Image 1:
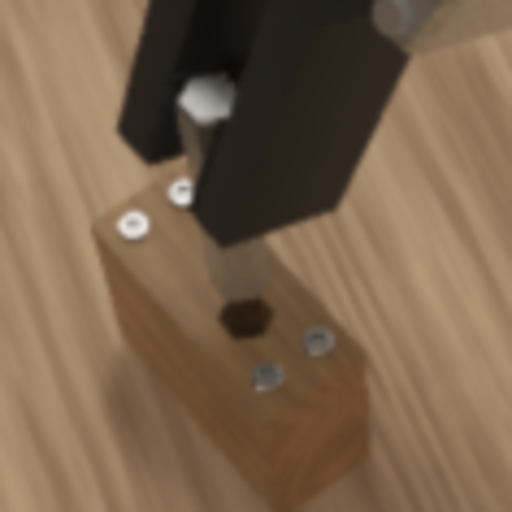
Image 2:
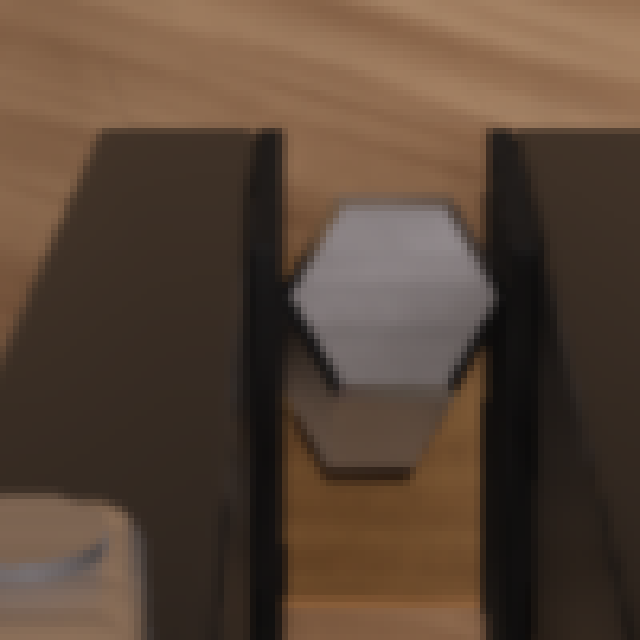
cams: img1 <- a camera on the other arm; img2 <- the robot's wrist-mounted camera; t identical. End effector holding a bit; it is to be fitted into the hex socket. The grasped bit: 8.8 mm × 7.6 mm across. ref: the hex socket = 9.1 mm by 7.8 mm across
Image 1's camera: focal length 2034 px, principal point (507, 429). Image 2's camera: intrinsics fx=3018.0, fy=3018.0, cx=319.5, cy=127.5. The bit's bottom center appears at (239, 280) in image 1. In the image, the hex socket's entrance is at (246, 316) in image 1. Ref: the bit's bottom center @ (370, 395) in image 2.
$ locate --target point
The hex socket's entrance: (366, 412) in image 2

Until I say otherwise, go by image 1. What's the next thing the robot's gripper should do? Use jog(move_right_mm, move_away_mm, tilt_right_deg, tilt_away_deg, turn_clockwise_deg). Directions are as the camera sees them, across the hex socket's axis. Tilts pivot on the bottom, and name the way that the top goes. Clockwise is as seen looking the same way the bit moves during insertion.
jog(0.1, -0.1, 0, 0, 0)
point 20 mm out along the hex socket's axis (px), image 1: (234, 247)
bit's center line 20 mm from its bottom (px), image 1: (227, 207)
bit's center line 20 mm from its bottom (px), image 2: (379, 360)
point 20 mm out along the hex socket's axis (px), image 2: (372, 381)
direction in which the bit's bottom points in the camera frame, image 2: [0.00, 0.17, 0.99]
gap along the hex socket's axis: 10.6 mm
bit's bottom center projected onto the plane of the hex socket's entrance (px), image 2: (367, 411)
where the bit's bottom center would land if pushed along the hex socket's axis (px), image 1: (245, 315)
